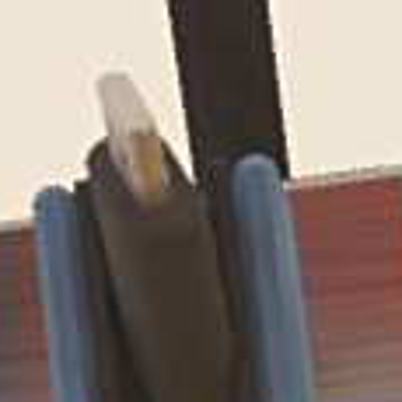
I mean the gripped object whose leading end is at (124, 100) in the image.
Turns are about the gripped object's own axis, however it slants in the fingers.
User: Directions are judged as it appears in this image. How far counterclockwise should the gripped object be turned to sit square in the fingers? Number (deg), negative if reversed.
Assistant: -18

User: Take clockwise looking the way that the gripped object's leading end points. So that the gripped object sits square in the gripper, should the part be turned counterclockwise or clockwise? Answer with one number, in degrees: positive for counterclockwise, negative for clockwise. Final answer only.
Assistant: 18

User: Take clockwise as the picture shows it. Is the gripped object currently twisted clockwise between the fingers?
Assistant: No

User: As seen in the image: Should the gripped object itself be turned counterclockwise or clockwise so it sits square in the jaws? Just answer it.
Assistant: Clockwise
